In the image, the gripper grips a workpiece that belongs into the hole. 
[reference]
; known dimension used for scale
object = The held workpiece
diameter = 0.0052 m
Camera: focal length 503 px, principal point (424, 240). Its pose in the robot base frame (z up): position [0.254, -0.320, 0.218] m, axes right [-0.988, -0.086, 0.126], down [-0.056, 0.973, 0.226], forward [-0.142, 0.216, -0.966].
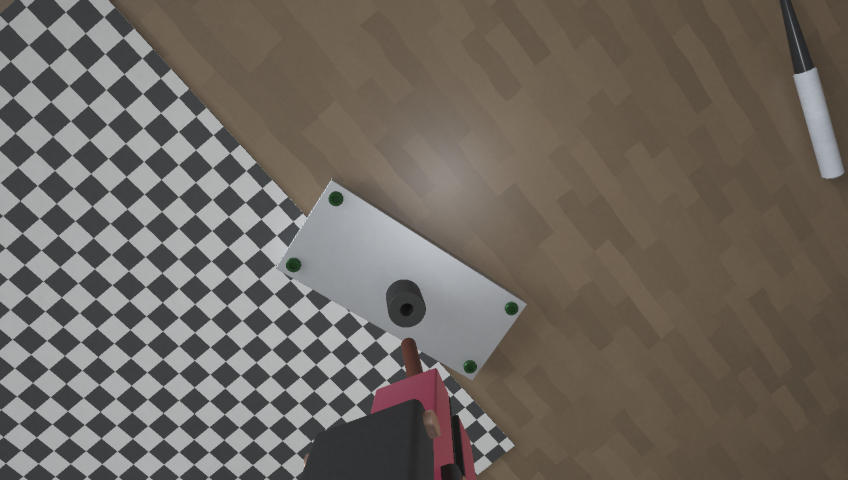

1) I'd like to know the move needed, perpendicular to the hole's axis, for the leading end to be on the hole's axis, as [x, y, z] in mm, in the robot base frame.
[-2.5, -0.5, 0.0]

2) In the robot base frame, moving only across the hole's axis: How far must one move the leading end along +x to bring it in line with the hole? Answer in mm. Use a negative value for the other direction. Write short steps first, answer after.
Move right ≈ 2.5 mm, along [-0.95, -0.30, 0.00]
Move farther from the camera ≈ 0.2 mm, along [-0.30, 0.95, 0.00]
x: 2.5 × -0.95 + 0.2 × -0.3 = -2.4 mm
Answer: -2.4

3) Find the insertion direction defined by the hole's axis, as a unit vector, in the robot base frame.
[0.00, 0.00, -1.00]

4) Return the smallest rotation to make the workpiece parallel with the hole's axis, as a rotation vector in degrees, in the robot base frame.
[0, 0, 0]

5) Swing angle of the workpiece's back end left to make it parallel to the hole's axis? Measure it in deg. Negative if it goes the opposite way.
0

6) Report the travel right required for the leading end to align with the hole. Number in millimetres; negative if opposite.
2.5

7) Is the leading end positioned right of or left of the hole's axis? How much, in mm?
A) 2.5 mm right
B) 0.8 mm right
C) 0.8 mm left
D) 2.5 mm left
D

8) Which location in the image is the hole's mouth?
(407, 310)

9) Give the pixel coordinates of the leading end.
(408, 344)

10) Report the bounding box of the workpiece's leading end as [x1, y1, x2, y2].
[400, 337, 415, 351]

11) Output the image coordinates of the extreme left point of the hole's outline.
(400, 311)

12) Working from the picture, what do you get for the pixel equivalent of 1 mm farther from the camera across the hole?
2.3

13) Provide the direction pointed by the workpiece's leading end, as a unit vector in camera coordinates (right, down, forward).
[-0.13, -0.23, 0.97]

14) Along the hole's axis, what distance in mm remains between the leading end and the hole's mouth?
31.5 mm

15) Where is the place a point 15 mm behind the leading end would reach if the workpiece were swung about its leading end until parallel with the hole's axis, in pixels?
(413, 365)

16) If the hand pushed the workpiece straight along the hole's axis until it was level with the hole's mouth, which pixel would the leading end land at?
(400, 311)
